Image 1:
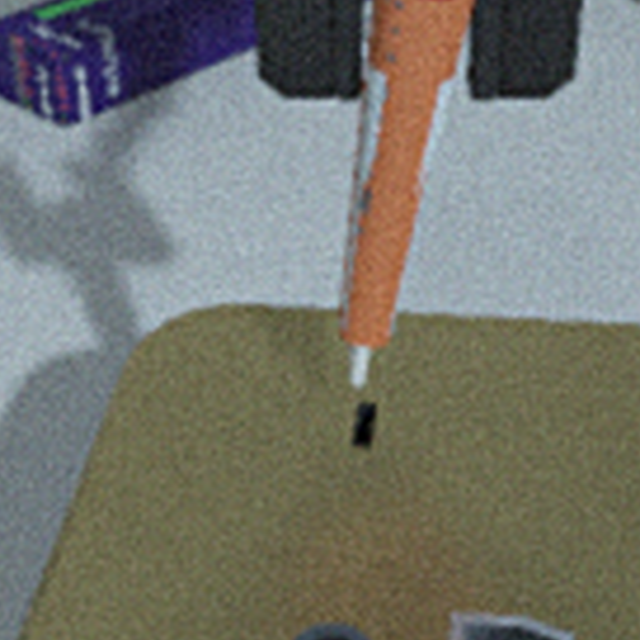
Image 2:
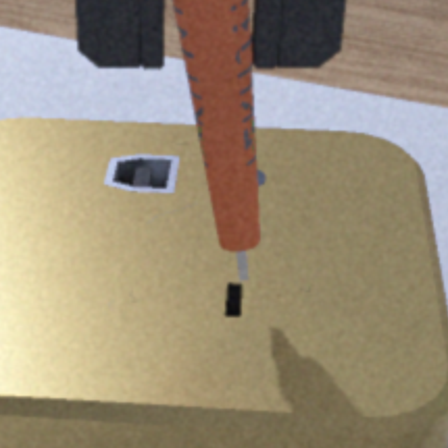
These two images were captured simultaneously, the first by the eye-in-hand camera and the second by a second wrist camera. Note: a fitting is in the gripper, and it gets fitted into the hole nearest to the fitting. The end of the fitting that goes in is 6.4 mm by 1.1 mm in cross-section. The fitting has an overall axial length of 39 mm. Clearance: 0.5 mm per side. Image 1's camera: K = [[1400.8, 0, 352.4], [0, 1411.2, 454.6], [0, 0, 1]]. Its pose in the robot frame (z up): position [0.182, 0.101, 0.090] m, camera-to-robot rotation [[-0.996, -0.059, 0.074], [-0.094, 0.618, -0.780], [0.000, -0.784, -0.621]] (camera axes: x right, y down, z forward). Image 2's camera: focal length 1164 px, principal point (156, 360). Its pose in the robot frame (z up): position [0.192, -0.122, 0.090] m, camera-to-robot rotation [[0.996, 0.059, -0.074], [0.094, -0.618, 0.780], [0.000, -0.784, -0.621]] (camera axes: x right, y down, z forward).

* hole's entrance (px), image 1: (364, 424)
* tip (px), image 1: (356, 367)
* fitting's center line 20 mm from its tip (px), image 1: (390, 173)
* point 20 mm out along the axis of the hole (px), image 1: (365, 241)
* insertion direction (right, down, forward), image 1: [0.00, 0.78, 0.62]
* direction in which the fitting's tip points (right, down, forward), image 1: [-0.14, 0.80, 0.58]
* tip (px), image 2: (242, 264)
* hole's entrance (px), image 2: (233, 299)
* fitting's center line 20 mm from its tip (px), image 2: (224, 114)
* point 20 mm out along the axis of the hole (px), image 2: (241, 152)
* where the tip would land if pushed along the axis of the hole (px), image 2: (240, 305)
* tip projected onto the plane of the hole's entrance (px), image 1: (356, 417)
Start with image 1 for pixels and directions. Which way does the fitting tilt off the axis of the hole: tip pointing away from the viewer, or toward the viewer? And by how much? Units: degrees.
2° toward
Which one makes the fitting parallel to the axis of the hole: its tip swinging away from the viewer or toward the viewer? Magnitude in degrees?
2° away
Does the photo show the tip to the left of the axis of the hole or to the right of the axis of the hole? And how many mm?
0.8 mm left
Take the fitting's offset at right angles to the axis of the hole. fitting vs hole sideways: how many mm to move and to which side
0.8 mm, right
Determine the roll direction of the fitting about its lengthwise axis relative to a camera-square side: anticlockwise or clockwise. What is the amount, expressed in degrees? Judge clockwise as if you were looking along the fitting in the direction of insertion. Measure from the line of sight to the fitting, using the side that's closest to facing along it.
Hard to tell from this view: probably between 17° clockwise and 11° anticlockwise. I'd look again from closer, or from another side.
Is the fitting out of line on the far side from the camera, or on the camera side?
On the far side from the camera, 1.1 mm.
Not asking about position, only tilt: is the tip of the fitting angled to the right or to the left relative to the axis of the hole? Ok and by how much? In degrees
8° left
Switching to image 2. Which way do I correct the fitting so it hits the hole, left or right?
left
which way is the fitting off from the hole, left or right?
right
